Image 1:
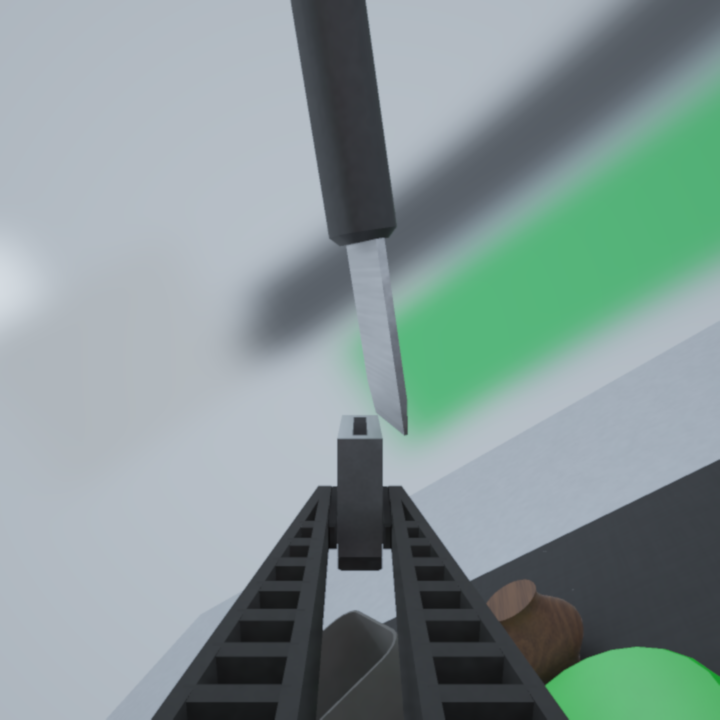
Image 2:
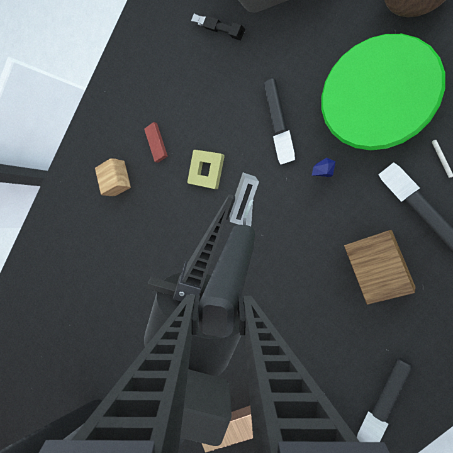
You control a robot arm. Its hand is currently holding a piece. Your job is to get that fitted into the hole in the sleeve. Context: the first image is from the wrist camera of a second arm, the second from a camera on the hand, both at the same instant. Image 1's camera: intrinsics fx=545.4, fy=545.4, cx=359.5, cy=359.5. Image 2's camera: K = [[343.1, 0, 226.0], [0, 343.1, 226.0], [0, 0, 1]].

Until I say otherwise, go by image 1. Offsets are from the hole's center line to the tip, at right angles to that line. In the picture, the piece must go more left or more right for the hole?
More left

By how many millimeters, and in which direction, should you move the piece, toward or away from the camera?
5.9 mm away from the camera

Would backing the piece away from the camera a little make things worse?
No

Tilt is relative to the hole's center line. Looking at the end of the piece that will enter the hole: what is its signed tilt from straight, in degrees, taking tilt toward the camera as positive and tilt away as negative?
-8°

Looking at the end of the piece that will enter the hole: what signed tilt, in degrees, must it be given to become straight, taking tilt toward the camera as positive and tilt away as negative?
8°

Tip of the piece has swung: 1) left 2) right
2

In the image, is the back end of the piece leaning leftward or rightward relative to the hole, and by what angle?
Leftward, 9°

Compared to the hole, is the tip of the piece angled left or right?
Right.
